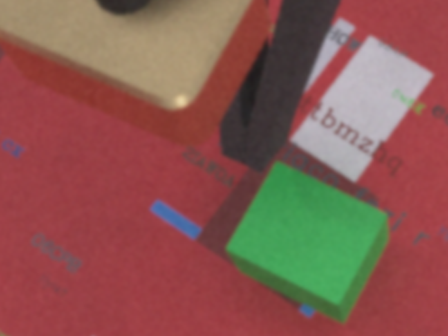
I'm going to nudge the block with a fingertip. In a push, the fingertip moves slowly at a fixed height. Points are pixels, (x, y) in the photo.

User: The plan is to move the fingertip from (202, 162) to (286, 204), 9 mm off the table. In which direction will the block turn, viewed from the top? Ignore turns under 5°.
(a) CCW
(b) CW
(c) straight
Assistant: b
